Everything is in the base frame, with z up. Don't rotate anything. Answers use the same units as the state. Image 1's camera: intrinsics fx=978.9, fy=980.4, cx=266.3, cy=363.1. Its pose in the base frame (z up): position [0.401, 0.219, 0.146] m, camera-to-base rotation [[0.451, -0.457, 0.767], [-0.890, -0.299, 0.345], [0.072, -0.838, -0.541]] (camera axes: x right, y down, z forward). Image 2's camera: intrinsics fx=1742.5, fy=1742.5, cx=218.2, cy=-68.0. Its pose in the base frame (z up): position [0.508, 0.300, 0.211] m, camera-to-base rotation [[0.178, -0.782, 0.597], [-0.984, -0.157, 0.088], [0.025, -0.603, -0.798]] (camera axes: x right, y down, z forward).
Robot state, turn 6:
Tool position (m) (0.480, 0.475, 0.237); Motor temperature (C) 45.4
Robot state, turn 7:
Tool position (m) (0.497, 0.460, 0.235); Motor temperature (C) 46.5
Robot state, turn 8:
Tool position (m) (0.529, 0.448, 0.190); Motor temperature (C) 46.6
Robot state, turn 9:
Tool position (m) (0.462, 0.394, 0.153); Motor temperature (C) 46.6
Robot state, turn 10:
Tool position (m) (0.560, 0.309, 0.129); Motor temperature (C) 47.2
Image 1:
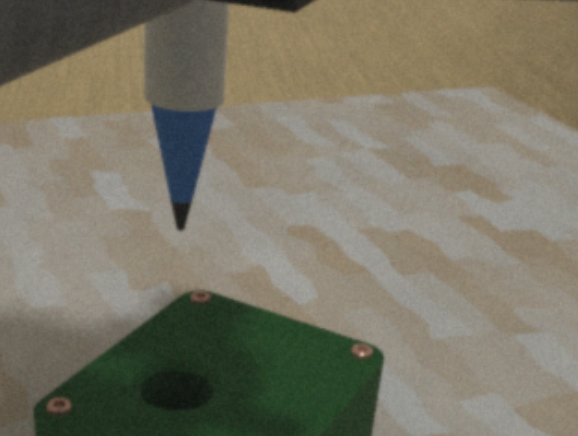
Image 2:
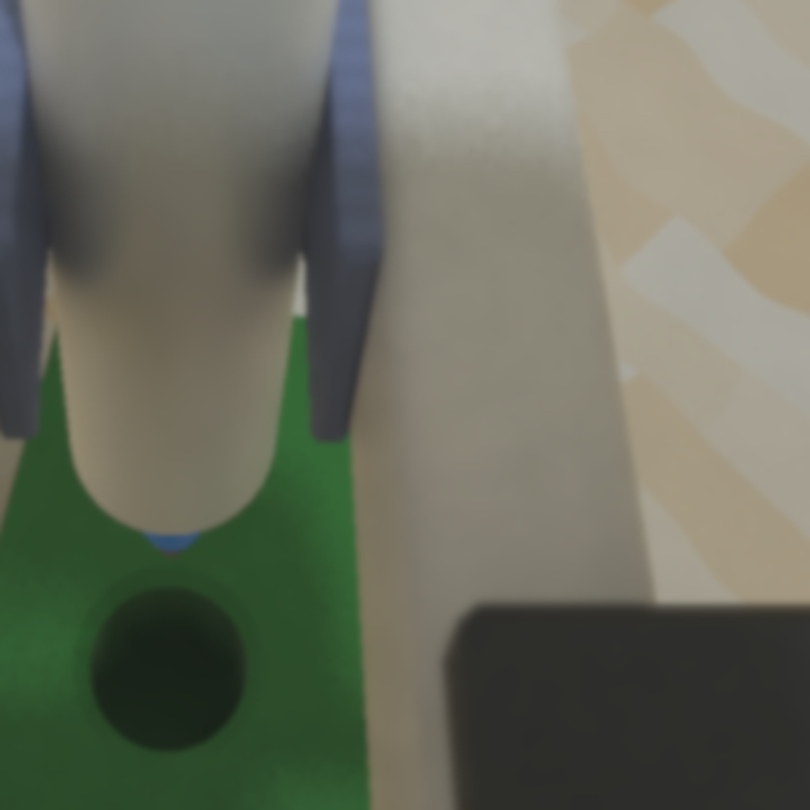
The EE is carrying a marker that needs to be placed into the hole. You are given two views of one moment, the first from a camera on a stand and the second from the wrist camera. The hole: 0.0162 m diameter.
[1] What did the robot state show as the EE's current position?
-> (0.560, 0.309, 0.129)
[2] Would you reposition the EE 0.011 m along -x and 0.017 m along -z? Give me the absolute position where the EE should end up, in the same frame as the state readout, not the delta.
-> (0.549, 0.309, 0.112)
